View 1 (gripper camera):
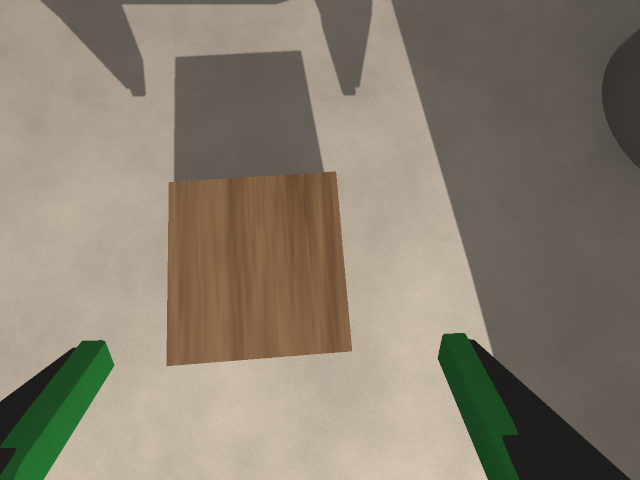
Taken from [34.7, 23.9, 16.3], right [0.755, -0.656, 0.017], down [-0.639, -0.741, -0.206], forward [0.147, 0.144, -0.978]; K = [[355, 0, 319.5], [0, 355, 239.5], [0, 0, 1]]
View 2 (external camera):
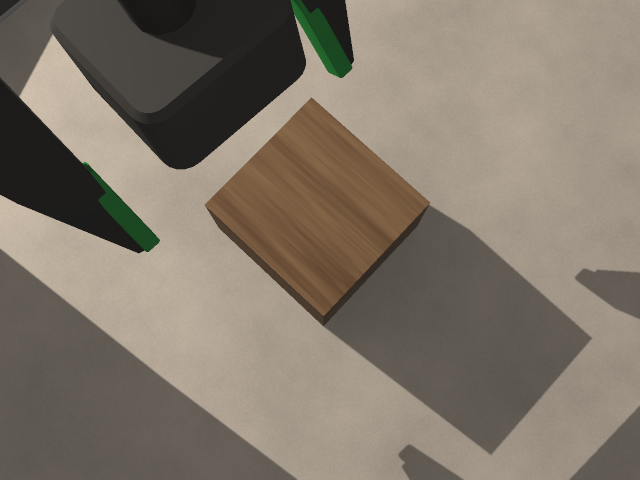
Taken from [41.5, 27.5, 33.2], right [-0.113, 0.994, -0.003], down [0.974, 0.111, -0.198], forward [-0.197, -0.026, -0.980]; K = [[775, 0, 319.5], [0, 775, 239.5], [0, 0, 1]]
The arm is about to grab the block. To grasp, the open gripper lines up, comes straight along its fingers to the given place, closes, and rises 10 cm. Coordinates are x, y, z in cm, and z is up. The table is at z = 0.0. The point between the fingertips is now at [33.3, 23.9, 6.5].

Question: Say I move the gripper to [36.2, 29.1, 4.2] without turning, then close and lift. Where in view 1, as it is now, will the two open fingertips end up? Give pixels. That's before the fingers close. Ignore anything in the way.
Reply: [132, 176] and [372, 173]

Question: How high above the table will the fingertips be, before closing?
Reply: 4.2 cm

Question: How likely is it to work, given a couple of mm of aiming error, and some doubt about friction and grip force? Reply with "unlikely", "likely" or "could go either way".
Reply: could go either way
